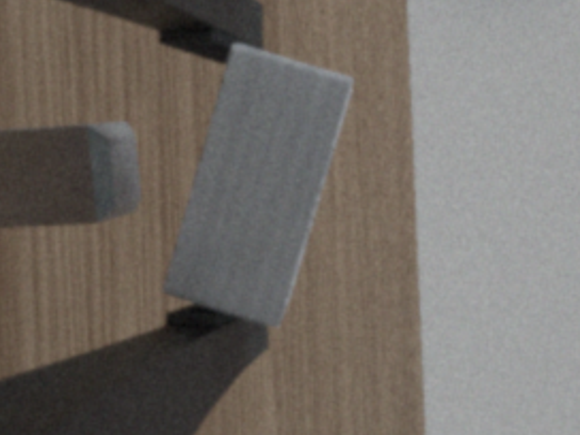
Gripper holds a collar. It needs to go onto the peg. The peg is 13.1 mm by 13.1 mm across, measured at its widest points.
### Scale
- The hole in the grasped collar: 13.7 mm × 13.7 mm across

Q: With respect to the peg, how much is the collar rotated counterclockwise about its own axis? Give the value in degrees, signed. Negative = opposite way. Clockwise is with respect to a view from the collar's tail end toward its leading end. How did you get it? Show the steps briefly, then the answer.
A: Across its leading end, its midline runs from (180, 279) to (245, 53)
Matched to the peg, that would run from (181, 277) to (244, 52)
So it's rolled about 5° clockwise
Answer: -5
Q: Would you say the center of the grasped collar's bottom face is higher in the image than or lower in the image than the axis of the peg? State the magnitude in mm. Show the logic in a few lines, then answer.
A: Leading end at (212, 167), peg at (125, 169)
Gap along the axis ≈ 14.0 mm
Pushed straight on, it lands at (112, 172)
Its miss has a component of 2.3 px down in the image
Scale that way ≈ 7.4 px/mm
Offset = 2.3 / 7.4 = 0.3 mm
Answer: lower, 0.3 mm
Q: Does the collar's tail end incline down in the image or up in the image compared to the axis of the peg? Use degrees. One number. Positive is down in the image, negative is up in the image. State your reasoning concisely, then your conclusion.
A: Leading end at (212, 167)
10 mm back along its center line: (285, 189)
If it were straight, that would be at (286, 162)
The difference has a component of 26.3 px down in the image
At about 7.72 px/mm, that's 26.3 / 7.72 = 3.4 mm
Its tail end leans asin(3.4 / 10) = 20° that way, so its leading end points up in the image
Answer: 20
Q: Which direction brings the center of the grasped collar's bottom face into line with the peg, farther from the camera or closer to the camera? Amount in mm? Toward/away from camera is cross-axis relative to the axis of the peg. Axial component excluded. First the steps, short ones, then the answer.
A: Leading end at (212, 167), peg at (125, 169)
Gap along the axis ≈ 14.0 mm
Pushed straight on, it lands at (112, 172)
Its miss has a component of 13.7 px closer to the camera
Scale that way ≈ 3.0 px/mm
Offset = 13.7 / 3.0 = 4.6 mm
Answer: farther, 4.6 mm
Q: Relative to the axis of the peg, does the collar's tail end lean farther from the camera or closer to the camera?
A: farther
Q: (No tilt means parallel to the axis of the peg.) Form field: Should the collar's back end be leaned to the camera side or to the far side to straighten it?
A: The back end should be leaned 12° to the camera side.
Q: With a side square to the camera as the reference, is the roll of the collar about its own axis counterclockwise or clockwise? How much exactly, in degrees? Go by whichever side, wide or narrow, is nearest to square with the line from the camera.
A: counterclockwise, 3°
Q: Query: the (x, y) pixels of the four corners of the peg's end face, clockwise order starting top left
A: (109, 138), (135, 135), (141, 199), (115, 206)
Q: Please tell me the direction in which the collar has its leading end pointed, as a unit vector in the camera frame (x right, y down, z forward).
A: [-0.96, -0.29, -0.01]
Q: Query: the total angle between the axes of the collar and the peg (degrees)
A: 23°
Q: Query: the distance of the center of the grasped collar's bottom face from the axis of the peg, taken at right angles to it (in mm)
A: 4.6 mm
